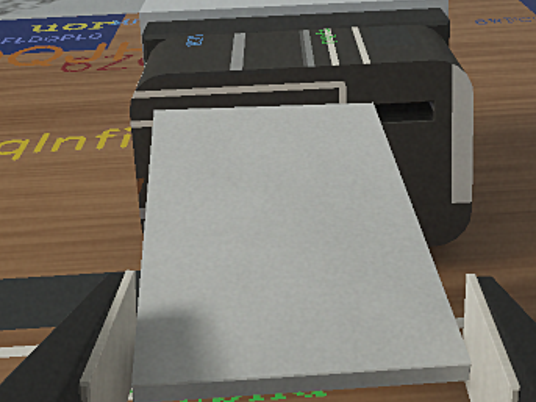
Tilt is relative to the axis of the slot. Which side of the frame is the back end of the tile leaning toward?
Right

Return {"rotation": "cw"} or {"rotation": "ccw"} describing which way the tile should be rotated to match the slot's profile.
{"rotation": "ccw"}

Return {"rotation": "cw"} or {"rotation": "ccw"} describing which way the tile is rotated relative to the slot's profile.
{"rotation": "cw"}

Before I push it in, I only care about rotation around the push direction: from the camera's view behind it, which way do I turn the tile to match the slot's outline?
Counterclockwise

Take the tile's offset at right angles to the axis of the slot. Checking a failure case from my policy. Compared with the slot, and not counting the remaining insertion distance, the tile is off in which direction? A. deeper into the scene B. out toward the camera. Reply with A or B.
B

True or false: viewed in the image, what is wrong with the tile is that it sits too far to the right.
False

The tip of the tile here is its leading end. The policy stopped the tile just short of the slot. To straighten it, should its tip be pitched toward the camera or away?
Its tip should be pitched away from the camera.

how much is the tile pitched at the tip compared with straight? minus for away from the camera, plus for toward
+8°
